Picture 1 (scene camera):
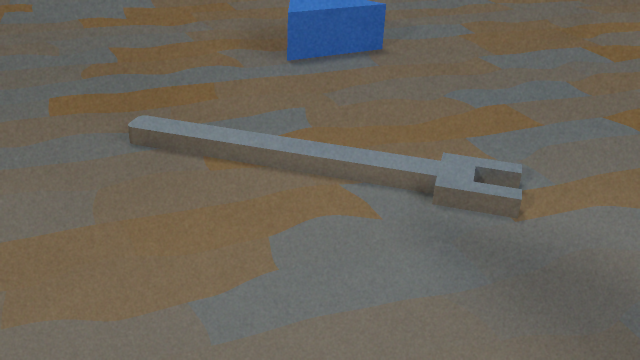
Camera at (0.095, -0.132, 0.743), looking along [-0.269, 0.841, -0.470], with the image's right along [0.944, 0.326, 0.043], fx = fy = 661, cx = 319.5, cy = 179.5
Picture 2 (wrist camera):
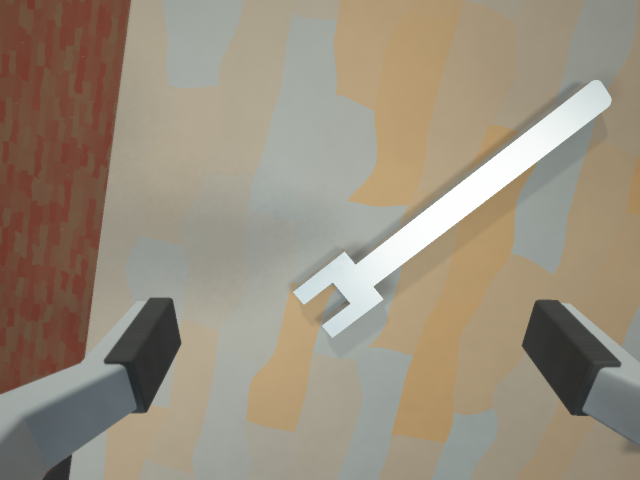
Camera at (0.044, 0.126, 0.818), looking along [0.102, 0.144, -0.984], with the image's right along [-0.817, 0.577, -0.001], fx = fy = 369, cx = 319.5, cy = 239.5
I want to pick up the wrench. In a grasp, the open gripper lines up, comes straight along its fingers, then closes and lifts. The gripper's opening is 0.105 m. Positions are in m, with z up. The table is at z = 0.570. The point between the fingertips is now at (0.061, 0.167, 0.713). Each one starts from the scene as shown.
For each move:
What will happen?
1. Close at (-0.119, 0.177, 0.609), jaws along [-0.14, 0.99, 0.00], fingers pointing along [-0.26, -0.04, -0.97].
The fingers miss it, and close on air.
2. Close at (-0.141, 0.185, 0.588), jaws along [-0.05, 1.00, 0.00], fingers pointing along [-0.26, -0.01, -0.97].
The fingers miss it, and close on air.
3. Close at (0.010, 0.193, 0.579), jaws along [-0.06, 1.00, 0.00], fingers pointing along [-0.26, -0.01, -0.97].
It's held firmly, and lifts cleanly.
